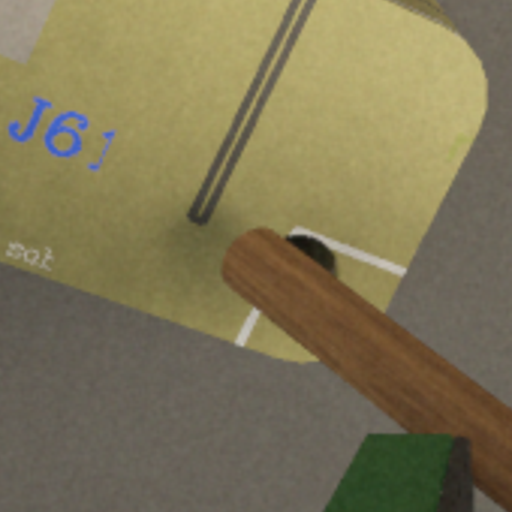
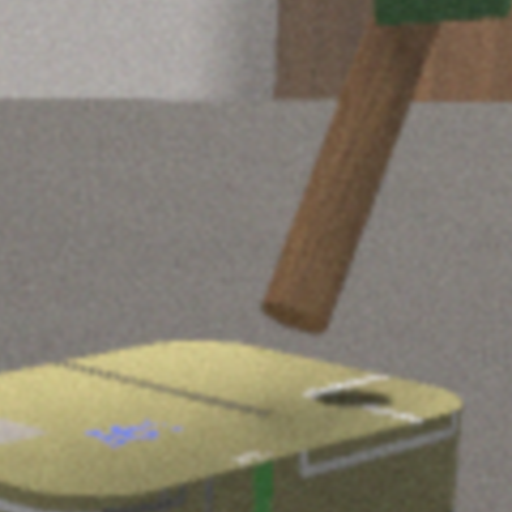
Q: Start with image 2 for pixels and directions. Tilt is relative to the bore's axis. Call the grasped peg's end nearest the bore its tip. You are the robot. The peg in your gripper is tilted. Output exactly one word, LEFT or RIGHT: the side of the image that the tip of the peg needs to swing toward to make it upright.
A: RIGHT
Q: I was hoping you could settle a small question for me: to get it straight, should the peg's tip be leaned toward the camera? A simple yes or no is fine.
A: No
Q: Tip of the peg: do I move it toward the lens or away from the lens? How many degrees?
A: Away from the lens, 29.8°
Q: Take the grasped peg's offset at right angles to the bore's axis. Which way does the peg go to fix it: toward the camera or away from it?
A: Away from the camera, 3.8 mm.
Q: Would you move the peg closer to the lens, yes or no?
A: No
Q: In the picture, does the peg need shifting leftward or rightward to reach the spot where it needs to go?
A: It needs shifting rightward.
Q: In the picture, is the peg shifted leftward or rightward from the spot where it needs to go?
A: It's shifted leftward.
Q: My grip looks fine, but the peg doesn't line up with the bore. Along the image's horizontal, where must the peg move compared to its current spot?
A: To the right of it.
